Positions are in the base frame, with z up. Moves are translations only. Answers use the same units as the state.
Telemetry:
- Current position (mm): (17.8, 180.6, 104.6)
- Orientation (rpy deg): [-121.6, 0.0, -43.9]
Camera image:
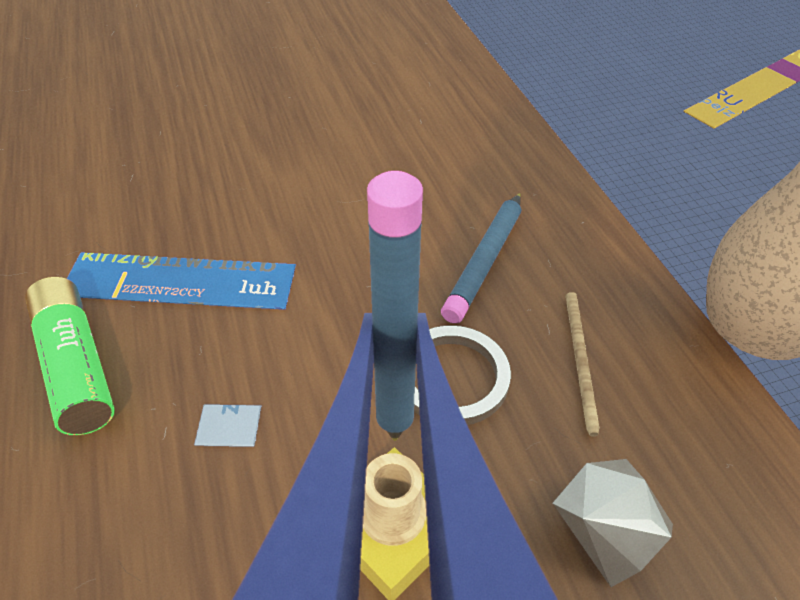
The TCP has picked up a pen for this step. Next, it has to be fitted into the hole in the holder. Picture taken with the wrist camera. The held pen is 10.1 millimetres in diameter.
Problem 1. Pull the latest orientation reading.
[-121.6, 0.0, -43.9]
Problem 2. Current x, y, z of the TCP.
(17.8, 180.6, 104.6)
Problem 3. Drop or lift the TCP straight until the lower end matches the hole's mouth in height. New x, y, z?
(17.8, 180.6, 79.3)
